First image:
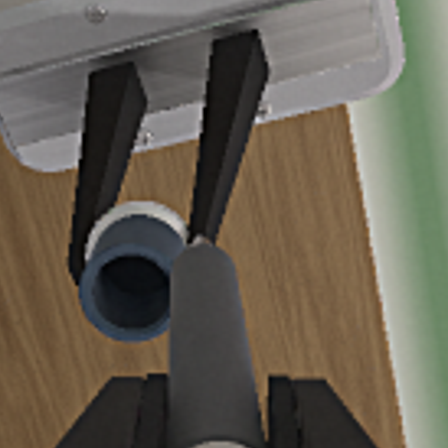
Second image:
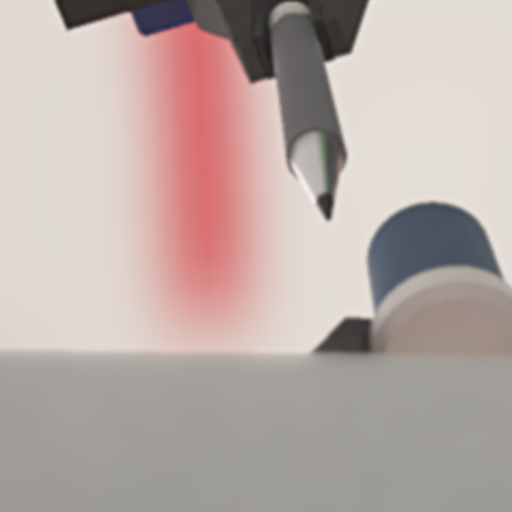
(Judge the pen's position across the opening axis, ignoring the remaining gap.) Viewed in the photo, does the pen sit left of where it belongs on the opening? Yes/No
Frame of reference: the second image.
Yes
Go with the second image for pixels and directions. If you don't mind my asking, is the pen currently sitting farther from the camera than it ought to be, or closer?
closer
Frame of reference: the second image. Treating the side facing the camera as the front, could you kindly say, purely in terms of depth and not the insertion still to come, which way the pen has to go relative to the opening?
Toward the back
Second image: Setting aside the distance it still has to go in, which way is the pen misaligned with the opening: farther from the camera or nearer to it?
Nearer
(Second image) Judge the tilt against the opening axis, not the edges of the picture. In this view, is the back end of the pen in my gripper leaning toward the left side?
Yes
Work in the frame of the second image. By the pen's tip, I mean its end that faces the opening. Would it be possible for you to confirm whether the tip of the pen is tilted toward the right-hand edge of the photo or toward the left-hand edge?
It is tilted toward the right-hand edge.
